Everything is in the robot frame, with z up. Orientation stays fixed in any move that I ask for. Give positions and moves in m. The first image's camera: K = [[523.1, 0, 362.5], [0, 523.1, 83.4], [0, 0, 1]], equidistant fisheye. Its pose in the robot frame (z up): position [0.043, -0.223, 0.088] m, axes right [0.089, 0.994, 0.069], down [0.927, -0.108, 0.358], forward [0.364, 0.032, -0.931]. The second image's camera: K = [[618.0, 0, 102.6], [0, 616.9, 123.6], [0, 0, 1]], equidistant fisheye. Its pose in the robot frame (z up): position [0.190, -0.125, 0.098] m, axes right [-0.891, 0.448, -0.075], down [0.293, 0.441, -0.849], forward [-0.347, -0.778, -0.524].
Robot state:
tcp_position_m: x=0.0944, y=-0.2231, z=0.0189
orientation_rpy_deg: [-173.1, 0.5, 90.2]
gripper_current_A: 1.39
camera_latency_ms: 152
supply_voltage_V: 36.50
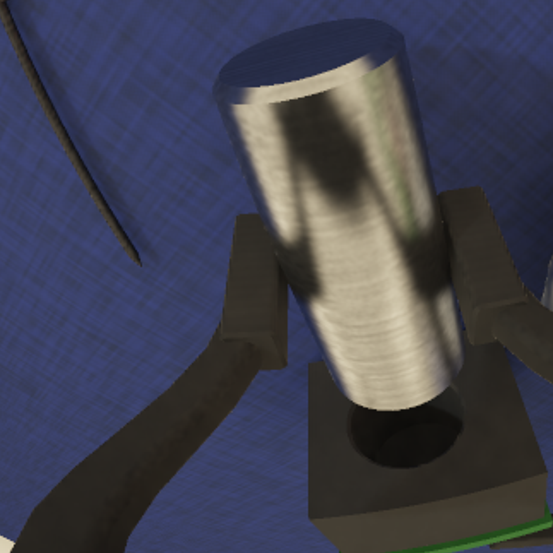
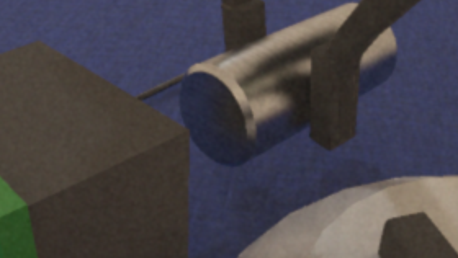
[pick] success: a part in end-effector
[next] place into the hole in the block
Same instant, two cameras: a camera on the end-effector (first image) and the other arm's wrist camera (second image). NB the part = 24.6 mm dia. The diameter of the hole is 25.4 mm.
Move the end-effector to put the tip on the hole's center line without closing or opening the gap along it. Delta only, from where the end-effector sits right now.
x=0.0004, y=-0.0030, z=-0.0034
